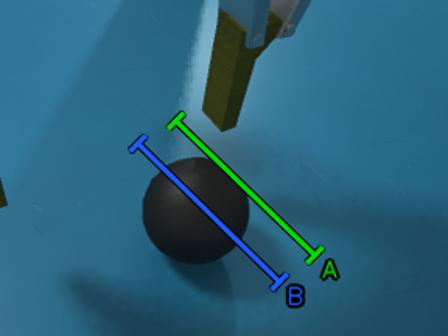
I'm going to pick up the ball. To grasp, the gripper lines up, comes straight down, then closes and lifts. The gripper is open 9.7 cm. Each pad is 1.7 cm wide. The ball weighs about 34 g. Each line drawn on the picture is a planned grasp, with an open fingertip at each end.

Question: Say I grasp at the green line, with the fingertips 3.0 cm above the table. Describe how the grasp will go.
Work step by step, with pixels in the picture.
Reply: Open fingertips: (175, 120) and (314, 255)
Way in: clear.
The fingers overlap it by 1.2 cm from their tips.
They meet a corner or a slope.
That's too steep for friction to hold.
Answer: It slips out as the fingers close.
